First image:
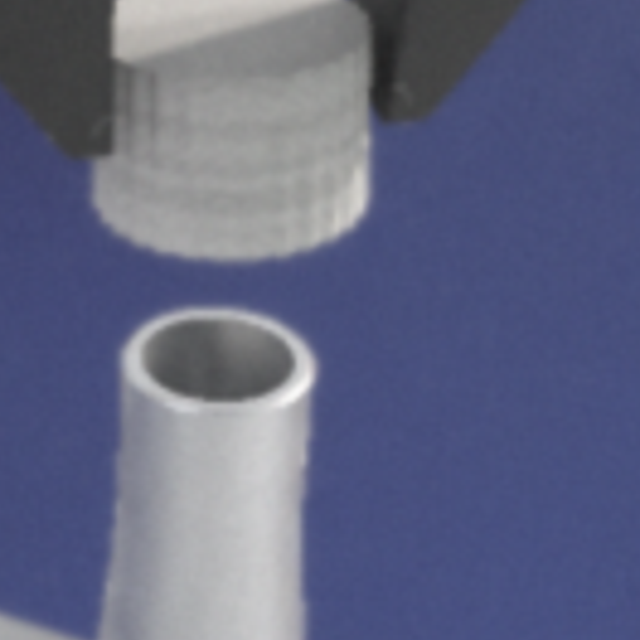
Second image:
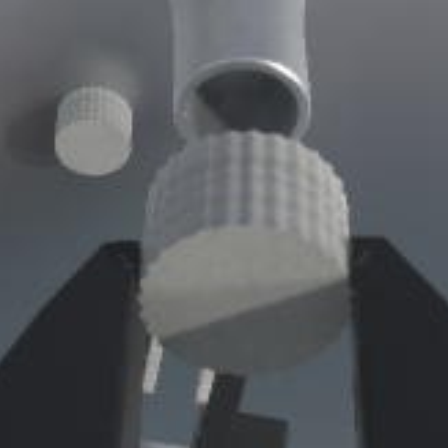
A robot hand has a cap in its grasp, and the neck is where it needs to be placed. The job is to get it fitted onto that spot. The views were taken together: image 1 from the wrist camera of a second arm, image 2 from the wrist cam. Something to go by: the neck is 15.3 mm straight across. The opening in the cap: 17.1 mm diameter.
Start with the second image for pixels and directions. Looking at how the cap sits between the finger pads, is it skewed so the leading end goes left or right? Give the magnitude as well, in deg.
0°
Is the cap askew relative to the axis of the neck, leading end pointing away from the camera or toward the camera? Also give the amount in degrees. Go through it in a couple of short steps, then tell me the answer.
Leading end at [247, 209]
10 mm back along its center line: [246, 275]
If it were straight, that would be at [250, 278]
The difference has a component of 3.4 px toward the camera
At about 7.0 px/mm, that's 3.4 / 7.0 = 0.5 mm
Its tail end leans asin(0.5 / 10) = 3° that way, so its leading end points away from the camera
Answer: away, 3°
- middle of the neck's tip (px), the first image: [218, 358]
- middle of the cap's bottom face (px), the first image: [229, 196]
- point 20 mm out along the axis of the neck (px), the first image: [231, 137]
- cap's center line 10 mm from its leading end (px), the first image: [230, 75]
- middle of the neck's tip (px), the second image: [242, 114]
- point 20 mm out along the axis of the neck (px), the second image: [247, 239]
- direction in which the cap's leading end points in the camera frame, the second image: [-0.02, -0.67, 0.75]
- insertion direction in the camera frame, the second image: [-0.06, -0.70, 0.71]
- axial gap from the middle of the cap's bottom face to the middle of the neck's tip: 15.1 mm
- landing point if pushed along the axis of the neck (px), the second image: [243, 116]
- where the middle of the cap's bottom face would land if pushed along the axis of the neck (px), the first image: [220, 360]
